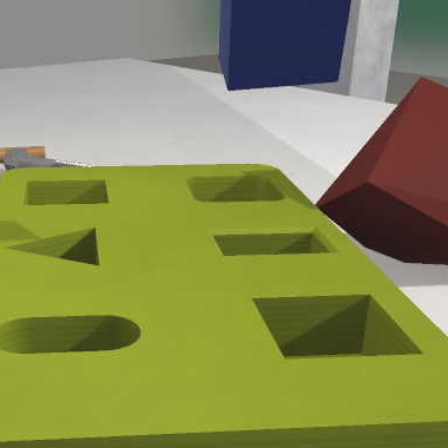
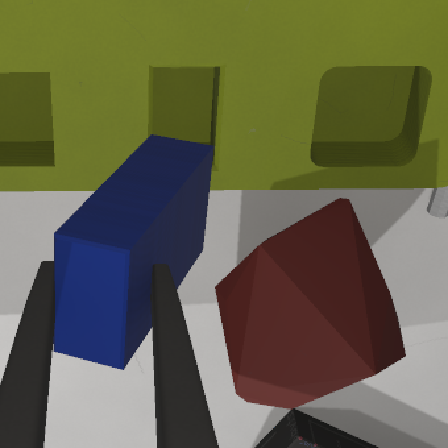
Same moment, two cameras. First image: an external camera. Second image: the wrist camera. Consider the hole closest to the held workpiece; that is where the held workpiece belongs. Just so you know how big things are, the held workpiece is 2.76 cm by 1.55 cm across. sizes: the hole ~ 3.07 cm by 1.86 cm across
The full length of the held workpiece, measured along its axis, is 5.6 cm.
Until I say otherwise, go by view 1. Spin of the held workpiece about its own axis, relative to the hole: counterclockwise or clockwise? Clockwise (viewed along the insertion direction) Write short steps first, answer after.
Across its tip, its midline runs from (225, 76) to (327, 68)
Matched to the hole, that would run from (225, 77) to (327, 67)
So it's rolled about 2° clockwise
Final answer: clockwise
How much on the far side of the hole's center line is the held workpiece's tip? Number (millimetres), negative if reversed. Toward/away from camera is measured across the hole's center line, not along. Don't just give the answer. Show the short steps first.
View 1: tip at (276, 72), hole at (271, 240)
View 2: tip at (178, 192), hole at (184, 119)
Let g be the gap along the axis, d the offset away from view 1's camera, and s the offset to the right in view 1
s ≈ -2.3 mm
In view 1 it looks 43.1 mm out along the axis: 0.94 g + 0.35 d = 43.1
In view 2 it looks -3.8 mm across the axis (right is positive): 0.91 d - 0.42 s = -3.8
Solving: g = 47.8 mm, d = -5.2 mm
Final answer: -5.2
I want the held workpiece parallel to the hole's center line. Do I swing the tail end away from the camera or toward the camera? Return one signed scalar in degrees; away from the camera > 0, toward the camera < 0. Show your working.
If it were straight, the held workpiece would be seen about 82° from end-on
It's seen about 60° from end-on
Its tail end leans 82 - 60 = 22° toward the camera, so its tip points away from the camera
Final answer: +22
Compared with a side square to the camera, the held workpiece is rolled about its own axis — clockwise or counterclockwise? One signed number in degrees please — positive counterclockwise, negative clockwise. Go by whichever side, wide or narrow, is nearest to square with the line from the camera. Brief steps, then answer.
Across its tip, its midline runs from (225, 76) to (327, 68)
Square to the camera, that would run from (225, 70) to (329, 74)
So it's rolled about 14° counterclockwise
Final answer: +14
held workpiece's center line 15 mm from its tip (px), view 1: (281, 16)
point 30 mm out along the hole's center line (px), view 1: (279, 137)
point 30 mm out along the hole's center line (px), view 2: (191, 170)
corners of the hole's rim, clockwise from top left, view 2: (153, 69), (220, 68), (214, 167), (151, 167)
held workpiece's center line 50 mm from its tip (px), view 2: (100, 289)
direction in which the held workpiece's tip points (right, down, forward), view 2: [0.38, -0.50, 0.78]
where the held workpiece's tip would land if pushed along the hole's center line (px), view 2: (169, 108)
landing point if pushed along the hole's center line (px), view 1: (262, 246)
